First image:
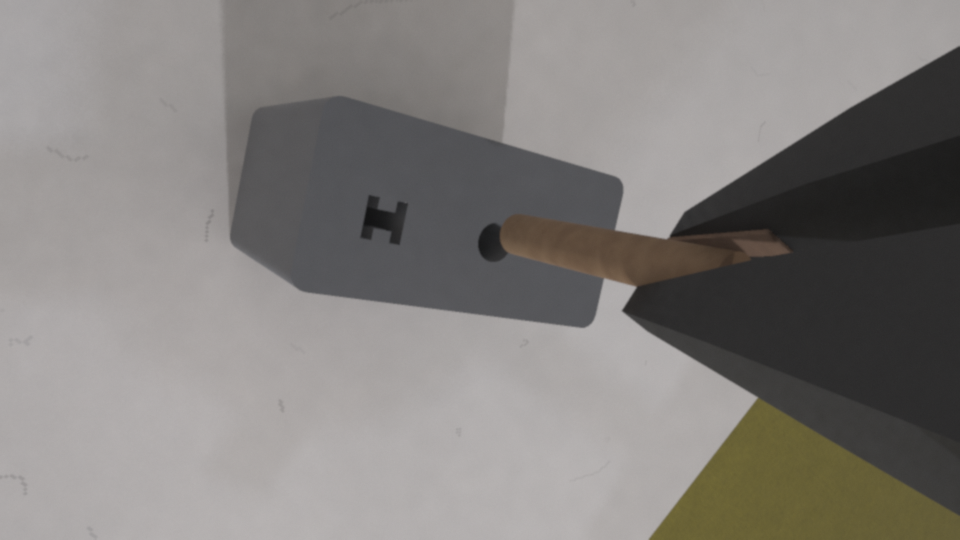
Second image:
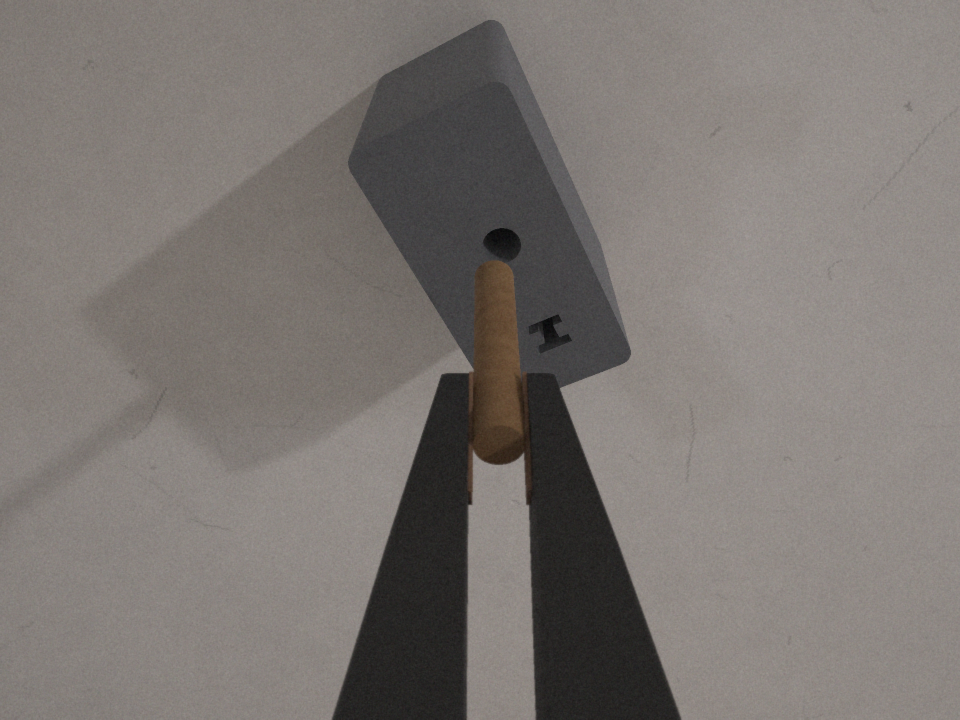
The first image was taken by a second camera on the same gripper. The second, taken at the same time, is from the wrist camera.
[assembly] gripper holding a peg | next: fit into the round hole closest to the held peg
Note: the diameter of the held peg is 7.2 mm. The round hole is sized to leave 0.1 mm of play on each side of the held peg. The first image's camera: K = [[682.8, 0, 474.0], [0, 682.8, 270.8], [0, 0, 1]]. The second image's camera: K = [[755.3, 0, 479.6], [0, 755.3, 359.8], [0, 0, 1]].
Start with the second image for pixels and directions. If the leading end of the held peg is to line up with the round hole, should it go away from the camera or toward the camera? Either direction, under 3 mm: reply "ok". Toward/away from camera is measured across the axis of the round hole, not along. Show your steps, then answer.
The second image: tip at x=494, y=277, round hole at x=501, y=245
The first image: tip at x=517, y=234, round hole at x=494, y=242
Let g be the gap along the axis, d the offset away from the second image's camera, and s the offset to the right in the second image
s ≈ -1.7 mm
In the second image it looks 5.7 mm out along the axis: 0.46 g + 0.89 d + 0.01 s = 5.7
In the first image it looks 3.5 mm out along the axis: 0.55 g - 0.78 d - 0.3 s = 3.5
Solving: g = 8.4 mm, d = 2.1 mm
Final answer: ok
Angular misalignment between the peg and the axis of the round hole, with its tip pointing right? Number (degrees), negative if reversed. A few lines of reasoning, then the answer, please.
Tip at x=494, y=277
30 mm back along its center line: x=497, y=374
If it were straight, that would be at x=497, y=374
The difference has a component of 0.0 px left
At about 6.53 px/mm, that's 0.0 / 6.53 = 0.0 mm
Its back end leans asin(0.0 / 30) = 0° that way
Final answer: 0
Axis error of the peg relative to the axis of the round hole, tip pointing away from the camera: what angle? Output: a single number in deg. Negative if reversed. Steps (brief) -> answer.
Tip at x=494, y=277
30 mm back along its center line: x=497, y=374
If it were straight, that would be at x=497, y=374
The difference has a component of 0.0 px away from the camera
At about 5.23 px/mm, that's 0.0 / 5.23 = 0.0 mm
Its back end leans asin(0.0 / 30) = 0° that way
Final answer: 0
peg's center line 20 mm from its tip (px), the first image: x=591, y=250
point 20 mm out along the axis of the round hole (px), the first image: x=560, y=258
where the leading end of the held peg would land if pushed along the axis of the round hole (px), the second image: x=493, y=256
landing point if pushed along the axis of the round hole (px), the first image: x=491, y=228
